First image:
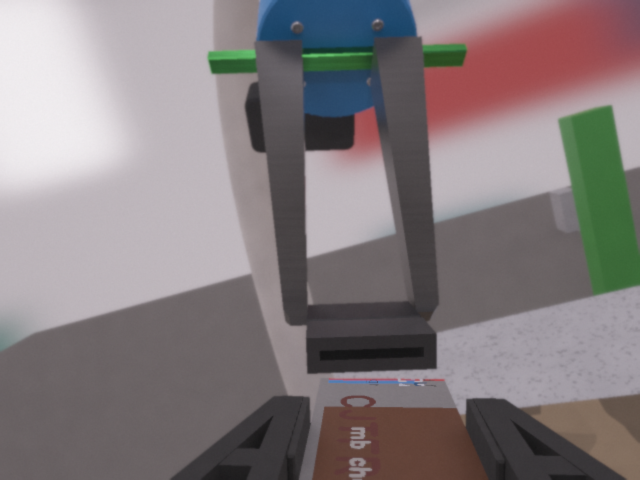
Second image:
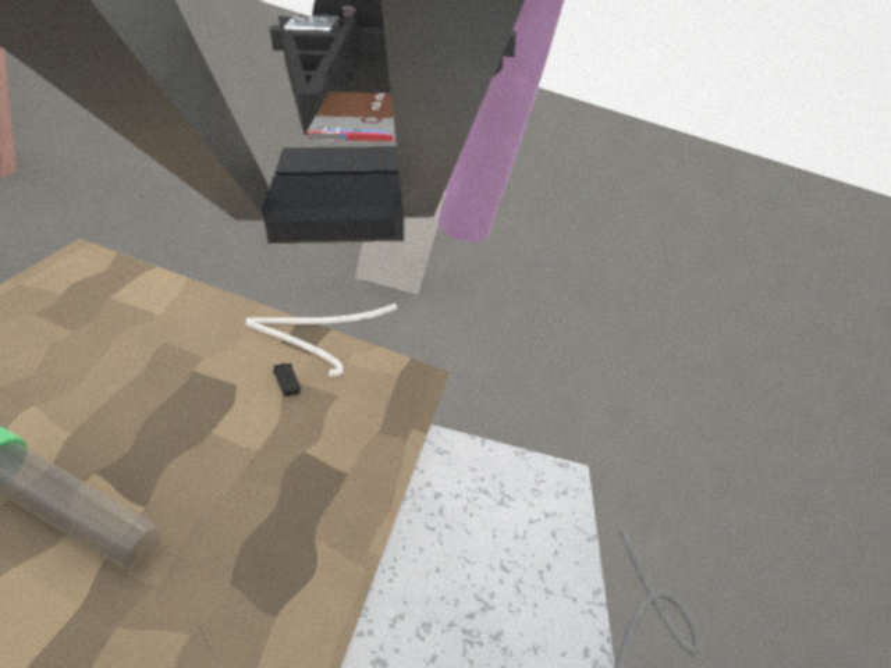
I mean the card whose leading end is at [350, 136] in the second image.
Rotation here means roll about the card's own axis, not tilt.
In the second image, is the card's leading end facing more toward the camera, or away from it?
toward
